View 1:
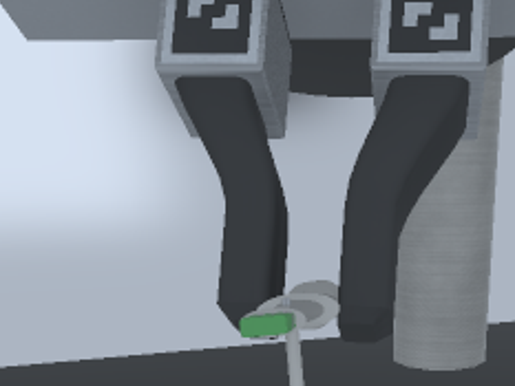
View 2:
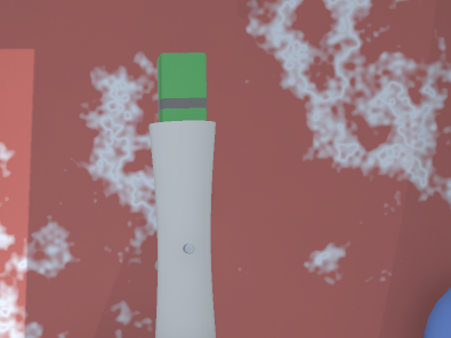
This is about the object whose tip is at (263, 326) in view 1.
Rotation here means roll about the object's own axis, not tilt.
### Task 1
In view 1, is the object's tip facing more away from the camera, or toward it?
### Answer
toward

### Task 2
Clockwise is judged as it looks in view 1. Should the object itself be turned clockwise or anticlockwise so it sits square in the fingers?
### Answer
clockwise
